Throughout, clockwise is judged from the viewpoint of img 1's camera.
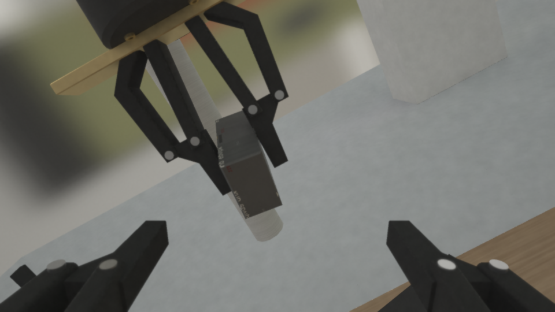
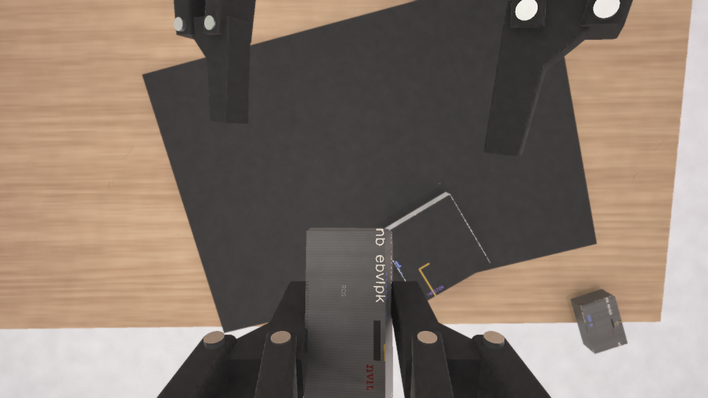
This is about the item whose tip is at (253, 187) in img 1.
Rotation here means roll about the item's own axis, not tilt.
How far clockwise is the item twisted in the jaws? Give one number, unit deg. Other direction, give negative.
9
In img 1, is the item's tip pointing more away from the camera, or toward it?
toward
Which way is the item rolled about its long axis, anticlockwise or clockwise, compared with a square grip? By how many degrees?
clockwise, 9°
